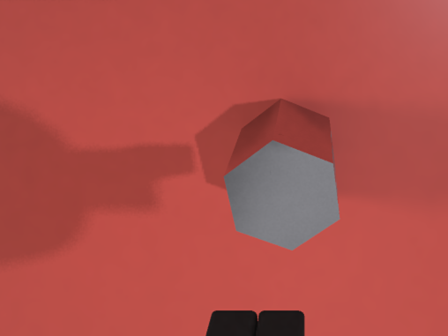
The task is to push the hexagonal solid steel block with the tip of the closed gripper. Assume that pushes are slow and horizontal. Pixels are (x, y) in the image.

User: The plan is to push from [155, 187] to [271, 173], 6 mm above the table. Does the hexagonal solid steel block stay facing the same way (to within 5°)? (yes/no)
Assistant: no

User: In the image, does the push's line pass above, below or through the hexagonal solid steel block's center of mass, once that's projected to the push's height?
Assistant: Below it

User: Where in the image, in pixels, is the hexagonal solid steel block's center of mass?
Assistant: [286, 169]

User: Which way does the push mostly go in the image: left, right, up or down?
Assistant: right
